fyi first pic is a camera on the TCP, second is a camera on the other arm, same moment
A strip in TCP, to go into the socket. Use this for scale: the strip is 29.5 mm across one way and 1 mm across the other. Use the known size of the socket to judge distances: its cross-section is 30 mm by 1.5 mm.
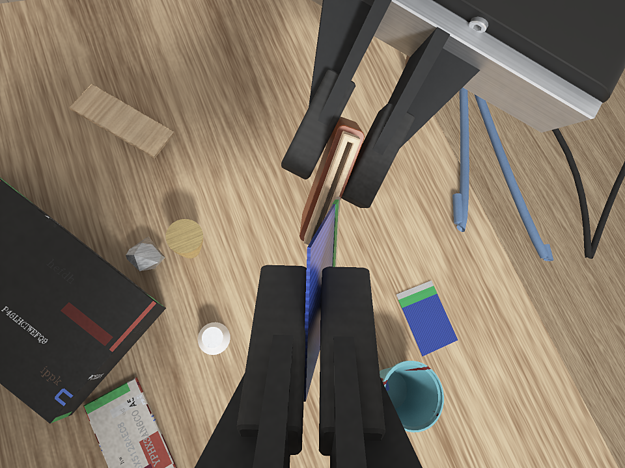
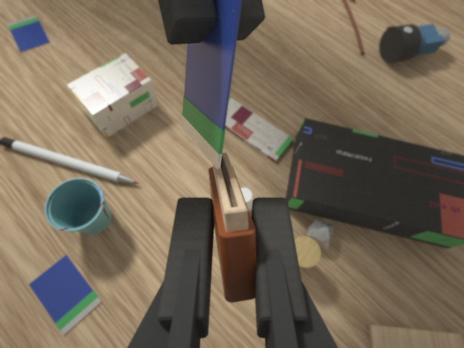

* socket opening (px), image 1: [330, 194]
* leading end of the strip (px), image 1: [335, 248]
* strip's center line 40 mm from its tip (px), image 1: [310, 316]
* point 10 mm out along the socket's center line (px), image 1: [331, 206]
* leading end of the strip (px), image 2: [198, 145]
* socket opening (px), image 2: [226, 175]
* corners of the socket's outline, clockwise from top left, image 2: [217, 154], [222, 154], [238, 205], [231, 206]
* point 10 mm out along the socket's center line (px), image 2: [223, 138]
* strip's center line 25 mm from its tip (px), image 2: [206, 51]
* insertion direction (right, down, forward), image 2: [0.05, 0.90, 0.42]
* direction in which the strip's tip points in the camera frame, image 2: [-0.14, 0.88, 0.46]
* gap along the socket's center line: 4.4 mm
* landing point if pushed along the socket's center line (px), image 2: [199, 159]
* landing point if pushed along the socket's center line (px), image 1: [335, 242]
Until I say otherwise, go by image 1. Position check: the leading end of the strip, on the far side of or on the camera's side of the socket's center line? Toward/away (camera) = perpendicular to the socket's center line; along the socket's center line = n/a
far side
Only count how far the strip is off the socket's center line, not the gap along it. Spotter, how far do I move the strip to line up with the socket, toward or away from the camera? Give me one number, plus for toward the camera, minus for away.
+14.5 mm
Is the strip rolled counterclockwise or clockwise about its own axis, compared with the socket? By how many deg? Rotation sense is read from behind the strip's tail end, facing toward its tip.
counterclockwise, 18 degrees
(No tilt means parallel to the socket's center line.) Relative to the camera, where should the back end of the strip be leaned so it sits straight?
Away from the camera
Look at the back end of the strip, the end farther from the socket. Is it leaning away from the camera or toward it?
Toward it
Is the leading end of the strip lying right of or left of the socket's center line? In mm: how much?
right, 0.2 mm
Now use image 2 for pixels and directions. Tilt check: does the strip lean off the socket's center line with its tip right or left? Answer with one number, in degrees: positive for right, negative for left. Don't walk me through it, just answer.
-11
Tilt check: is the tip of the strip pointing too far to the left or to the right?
left
